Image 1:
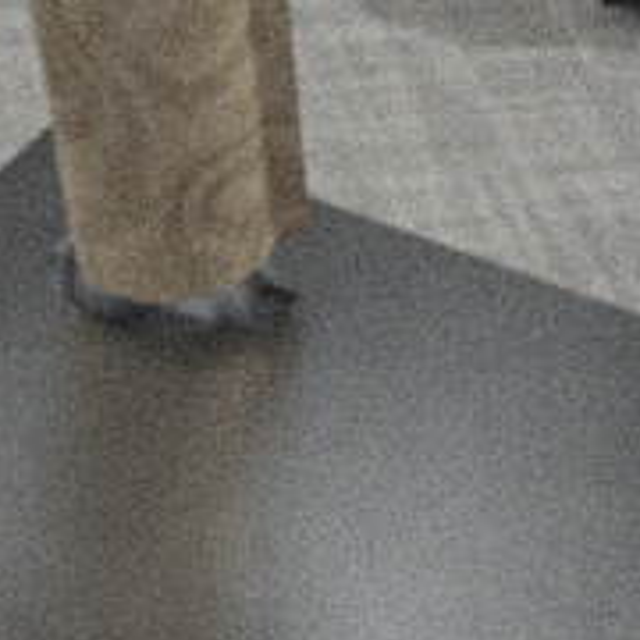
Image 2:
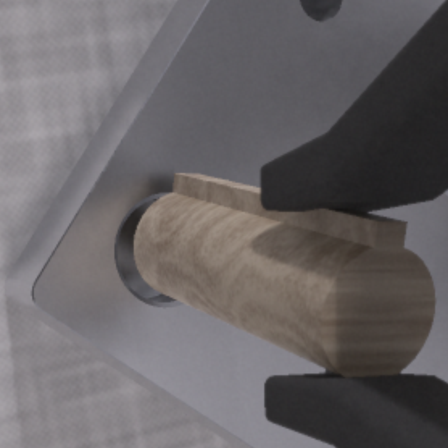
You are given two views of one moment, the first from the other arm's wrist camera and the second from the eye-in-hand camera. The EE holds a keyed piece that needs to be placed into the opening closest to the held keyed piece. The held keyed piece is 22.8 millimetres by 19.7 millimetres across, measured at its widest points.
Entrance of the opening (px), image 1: [160, 267]
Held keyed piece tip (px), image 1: [175, 235]
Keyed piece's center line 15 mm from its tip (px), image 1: [156, 101]
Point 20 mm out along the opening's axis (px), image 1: [163, 80]
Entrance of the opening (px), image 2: [167, 250]
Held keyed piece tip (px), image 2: [180, 243]
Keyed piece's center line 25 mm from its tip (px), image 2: [250, 269]
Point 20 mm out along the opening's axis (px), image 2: [214, 253]
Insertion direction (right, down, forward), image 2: [-0.39, -0.13, 0.91]
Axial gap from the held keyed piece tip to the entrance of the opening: 4.2 mm
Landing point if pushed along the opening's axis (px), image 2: [171, 243]
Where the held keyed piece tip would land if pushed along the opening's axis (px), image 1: [174, 272]
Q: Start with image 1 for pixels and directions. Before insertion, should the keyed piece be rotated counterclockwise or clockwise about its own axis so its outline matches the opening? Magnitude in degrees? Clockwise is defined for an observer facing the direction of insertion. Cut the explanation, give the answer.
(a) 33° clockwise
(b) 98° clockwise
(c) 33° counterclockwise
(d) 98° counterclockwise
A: a
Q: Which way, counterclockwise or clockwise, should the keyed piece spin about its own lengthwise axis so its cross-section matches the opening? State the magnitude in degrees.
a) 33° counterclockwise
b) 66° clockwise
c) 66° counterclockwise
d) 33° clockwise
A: d
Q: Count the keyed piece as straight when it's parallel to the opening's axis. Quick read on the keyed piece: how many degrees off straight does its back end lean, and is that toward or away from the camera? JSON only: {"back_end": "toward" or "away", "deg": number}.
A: {"back_end": "toward", "deg": 4}
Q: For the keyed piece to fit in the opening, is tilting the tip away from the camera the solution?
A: No
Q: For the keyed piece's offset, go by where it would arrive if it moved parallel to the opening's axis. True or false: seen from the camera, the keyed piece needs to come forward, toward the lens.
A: False
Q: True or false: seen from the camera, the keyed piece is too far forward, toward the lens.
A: True
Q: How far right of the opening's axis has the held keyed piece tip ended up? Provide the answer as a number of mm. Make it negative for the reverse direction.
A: +1.4
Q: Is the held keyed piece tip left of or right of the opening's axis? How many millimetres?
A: Right, 1.4 mm
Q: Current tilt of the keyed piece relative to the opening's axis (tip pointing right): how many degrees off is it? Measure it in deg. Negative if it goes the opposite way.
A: +8
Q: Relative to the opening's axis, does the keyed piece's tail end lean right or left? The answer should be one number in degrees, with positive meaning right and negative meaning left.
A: -8
